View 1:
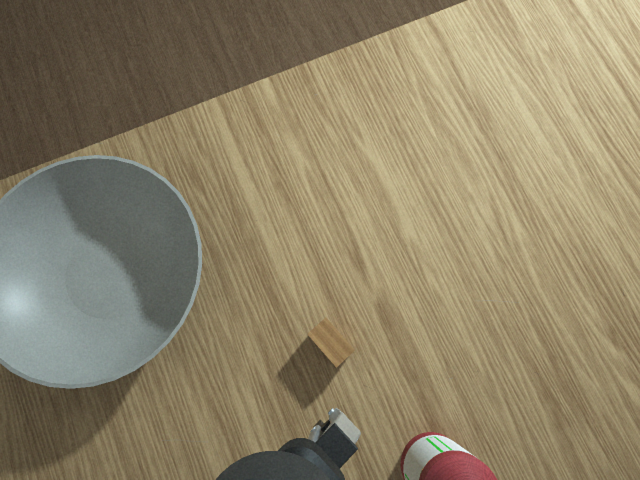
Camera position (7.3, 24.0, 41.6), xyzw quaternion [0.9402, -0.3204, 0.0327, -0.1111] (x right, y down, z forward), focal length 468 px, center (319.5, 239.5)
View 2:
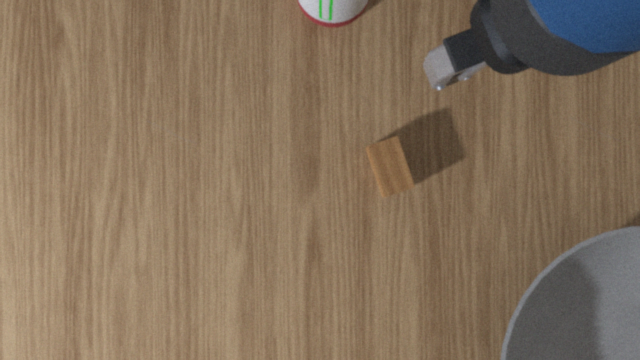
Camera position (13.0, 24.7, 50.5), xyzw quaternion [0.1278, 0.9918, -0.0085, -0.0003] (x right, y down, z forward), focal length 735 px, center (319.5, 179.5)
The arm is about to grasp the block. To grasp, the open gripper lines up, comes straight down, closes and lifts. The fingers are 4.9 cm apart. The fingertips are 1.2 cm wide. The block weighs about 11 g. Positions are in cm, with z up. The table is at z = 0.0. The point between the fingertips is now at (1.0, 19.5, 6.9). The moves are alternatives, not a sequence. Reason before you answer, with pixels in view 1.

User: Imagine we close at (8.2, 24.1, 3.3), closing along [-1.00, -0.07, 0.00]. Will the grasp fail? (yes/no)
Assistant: Open fingertips: (310, 363) and (355, 321)
Their height above the table: 3.3 cm
Way in: clear.
Between the pads: nothing. They close 0.7 cm short of it.
Answer: yes

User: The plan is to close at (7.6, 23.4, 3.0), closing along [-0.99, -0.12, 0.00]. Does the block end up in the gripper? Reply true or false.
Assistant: Open fingertips: (311, 376) and (354, 332)
Their height above the table: 3.0 cm
Way in: clear.
Between the pads: nothing. They close 0.4 cm short of it.
Answer: false
